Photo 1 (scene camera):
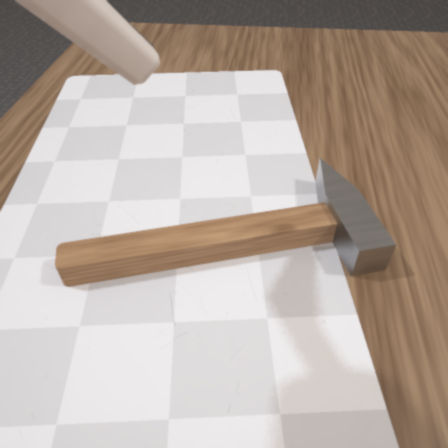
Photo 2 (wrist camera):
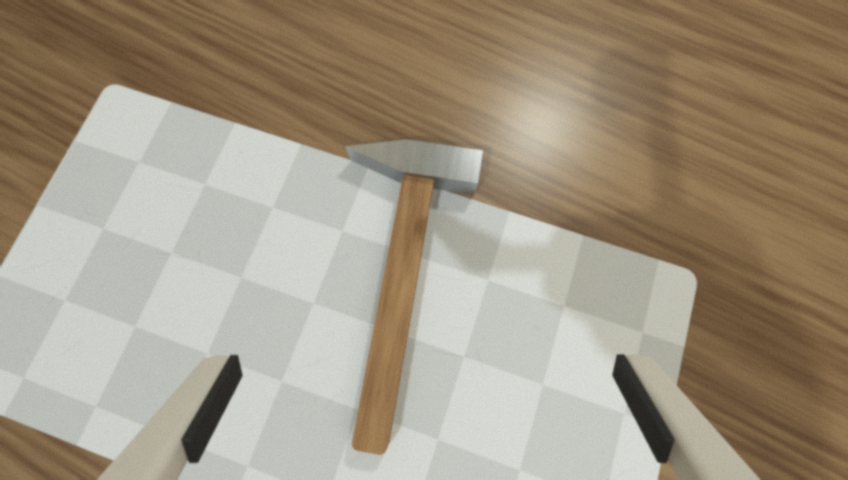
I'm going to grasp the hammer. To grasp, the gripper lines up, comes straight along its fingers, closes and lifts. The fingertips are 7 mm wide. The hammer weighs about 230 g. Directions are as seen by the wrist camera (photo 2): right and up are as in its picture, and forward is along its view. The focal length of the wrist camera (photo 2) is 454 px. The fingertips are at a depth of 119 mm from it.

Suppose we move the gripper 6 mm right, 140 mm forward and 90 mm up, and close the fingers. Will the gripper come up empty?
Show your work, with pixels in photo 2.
Open fingertips: (350, 139) and (520, 138)
Their height above the table: 26 mm
Way in: clear.
Between the pads: nothing. They close 5 mm short of it.
Answer: Yes

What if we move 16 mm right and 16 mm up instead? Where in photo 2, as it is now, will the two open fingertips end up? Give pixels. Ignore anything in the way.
(301, 303) and (673, 302)

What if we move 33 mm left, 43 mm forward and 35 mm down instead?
(197, 428) and (469, 428)
